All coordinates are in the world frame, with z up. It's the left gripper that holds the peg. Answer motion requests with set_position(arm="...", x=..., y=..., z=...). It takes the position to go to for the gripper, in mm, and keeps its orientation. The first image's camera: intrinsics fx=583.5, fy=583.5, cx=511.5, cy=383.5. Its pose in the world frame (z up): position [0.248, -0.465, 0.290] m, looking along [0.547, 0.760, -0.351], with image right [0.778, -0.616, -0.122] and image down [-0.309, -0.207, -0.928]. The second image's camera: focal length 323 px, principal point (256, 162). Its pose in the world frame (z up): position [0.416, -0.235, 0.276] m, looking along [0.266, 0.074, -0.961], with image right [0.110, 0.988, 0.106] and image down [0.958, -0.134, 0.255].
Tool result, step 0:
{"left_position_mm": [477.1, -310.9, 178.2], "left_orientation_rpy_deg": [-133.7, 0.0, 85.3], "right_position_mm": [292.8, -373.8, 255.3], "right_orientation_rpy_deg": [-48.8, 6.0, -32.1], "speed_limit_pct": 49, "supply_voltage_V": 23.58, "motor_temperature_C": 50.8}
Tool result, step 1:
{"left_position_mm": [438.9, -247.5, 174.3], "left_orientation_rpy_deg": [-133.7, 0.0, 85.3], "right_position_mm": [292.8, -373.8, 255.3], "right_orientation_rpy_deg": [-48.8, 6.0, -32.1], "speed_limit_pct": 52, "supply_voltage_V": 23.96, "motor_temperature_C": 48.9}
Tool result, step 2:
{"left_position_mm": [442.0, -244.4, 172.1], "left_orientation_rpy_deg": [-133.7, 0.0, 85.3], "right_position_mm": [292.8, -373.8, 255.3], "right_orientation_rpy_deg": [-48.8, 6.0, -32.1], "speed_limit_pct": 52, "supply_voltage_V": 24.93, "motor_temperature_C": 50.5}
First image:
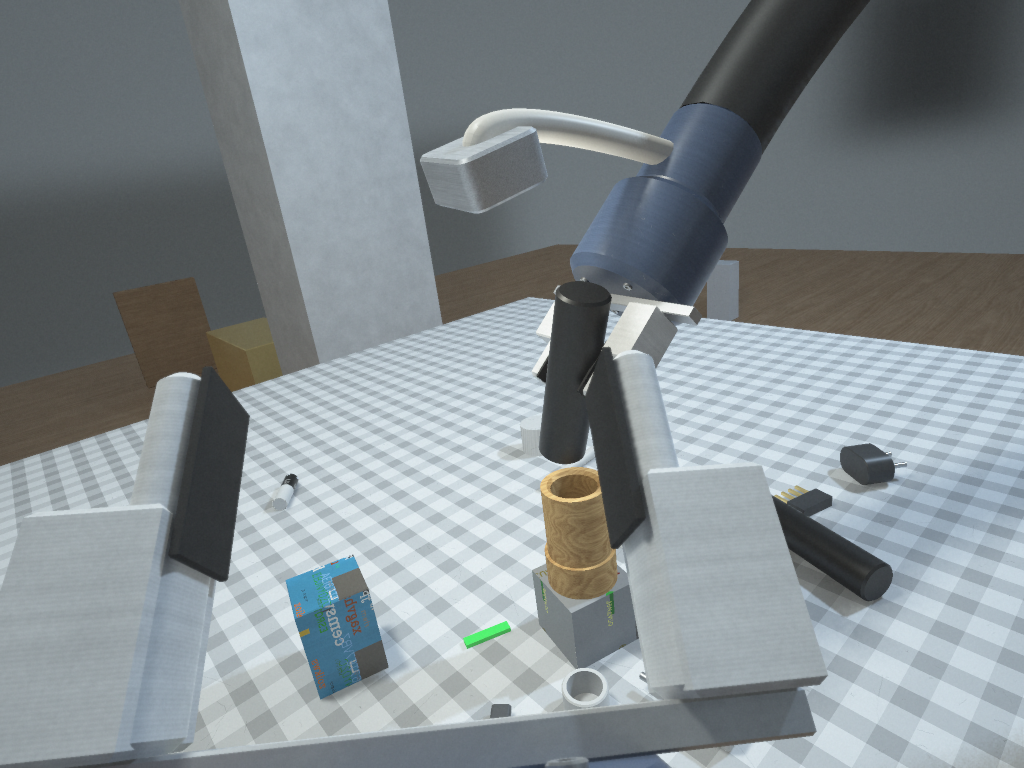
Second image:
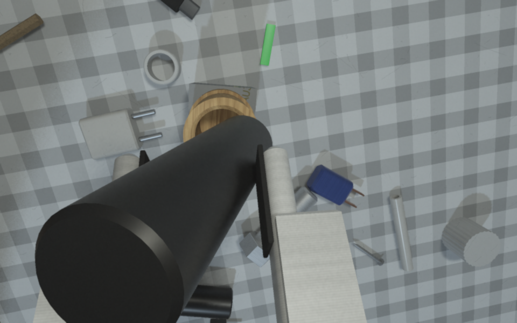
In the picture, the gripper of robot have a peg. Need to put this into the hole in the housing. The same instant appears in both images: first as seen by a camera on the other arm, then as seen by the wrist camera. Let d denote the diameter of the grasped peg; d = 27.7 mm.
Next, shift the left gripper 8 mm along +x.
set_position(arm="left", x=450.0, y=-244.4, z=172.1)

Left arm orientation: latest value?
[-133.7, 0.0, 85.3]
